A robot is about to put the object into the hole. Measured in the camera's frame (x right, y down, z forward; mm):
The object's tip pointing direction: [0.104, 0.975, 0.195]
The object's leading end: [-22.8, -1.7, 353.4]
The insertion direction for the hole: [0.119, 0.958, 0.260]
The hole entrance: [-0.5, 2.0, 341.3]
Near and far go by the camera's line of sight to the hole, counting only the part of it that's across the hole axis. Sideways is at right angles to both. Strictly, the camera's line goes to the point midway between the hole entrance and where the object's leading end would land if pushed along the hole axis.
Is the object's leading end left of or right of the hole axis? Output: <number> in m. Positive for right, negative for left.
-0.0211
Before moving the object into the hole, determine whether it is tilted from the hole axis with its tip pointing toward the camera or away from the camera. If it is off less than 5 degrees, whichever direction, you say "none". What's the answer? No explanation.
none
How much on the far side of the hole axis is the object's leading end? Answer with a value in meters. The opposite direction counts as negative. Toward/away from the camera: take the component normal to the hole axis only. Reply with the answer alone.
0.0141
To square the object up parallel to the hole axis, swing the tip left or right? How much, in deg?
1 degree right
